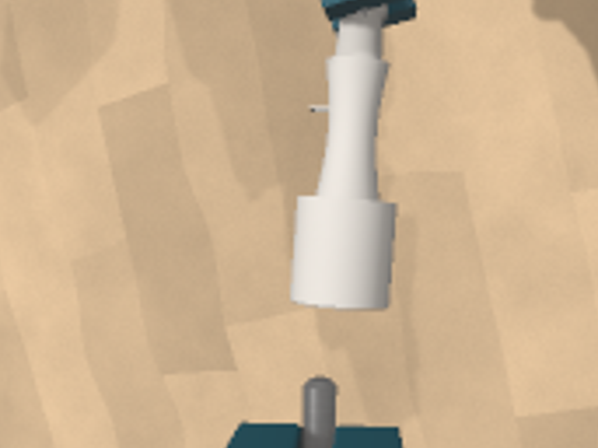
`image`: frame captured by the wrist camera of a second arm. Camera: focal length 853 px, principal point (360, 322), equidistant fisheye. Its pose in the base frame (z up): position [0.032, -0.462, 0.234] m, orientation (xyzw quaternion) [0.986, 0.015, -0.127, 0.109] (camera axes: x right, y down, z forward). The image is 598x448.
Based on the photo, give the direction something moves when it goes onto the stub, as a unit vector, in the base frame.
[0.00, -1.00, 0.07]

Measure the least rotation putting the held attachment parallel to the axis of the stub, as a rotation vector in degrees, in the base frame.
[3, 0, 3]

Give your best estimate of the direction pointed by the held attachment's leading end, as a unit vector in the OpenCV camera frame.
[-0.08, 0.99, 0.12]

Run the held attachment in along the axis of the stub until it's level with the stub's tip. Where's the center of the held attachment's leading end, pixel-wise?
(338, 379)

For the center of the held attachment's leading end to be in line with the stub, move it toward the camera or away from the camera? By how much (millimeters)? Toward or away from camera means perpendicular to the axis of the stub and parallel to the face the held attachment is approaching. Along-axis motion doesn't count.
Hard to tell from this view: probably between 7.0 mm toward and 4.0 mm away. I'd look again from closer, or from another side.

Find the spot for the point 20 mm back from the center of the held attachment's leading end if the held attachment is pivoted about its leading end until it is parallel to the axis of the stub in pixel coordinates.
(342, 167)

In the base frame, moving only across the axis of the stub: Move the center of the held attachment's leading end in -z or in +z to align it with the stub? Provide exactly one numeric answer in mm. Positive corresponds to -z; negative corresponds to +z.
-0.8

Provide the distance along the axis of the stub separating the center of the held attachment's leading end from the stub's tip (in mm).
11.3

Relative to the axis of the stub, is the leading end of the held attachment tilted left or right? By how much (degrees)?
3° left

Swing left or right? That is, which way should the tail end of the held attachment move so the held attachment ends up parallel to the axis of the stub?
Left

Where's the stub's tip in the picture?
(320, 378)
